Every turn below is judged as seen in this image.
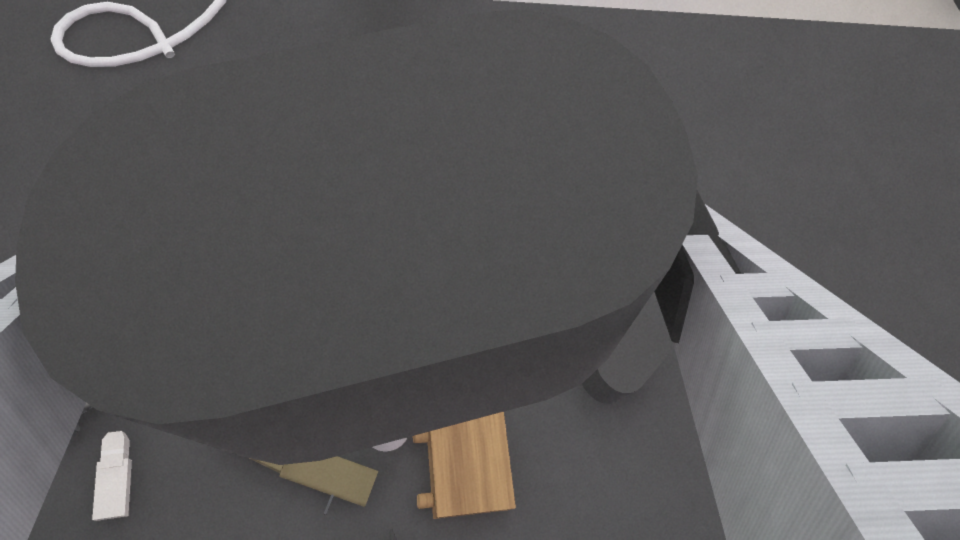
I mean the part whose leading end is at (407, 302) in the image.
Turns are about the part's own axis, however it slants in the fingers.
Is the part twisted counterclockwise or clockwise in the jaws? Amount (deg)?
13 degrees counterclockwise

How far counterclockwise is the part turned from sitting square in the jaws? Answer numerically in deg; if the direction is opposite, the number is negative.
13
